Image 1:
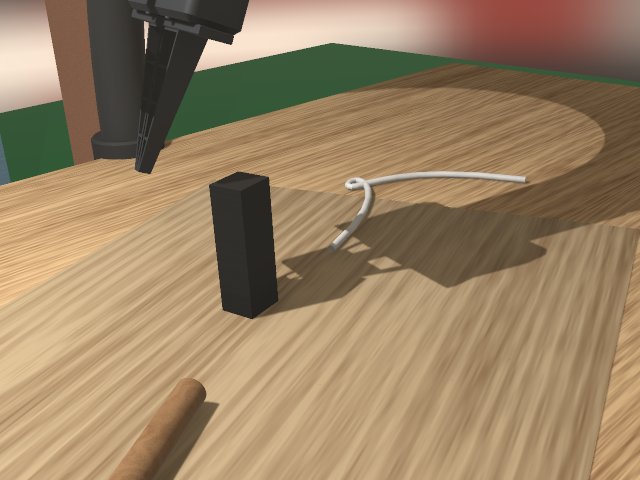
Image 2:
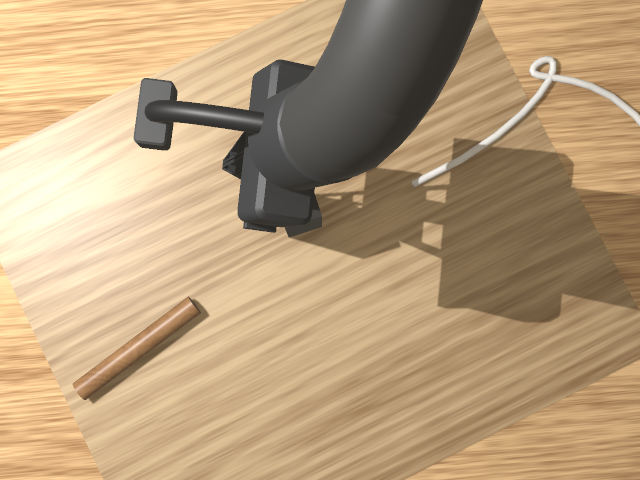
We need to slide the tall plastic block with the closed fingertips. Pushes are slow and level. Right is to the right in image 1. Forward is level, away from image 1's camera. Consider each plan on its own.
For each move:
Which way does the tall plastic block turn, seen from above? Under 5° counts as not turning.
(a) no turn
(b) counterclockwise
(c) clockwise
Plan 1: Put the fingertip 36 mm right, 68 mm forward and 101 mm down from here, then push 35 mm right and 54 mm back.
c
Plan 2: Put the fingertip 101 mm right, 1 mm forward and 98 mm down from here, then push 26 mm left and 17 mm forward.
b
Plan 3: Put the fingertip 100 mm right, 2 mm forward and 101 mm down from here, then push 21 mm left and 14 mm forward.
b
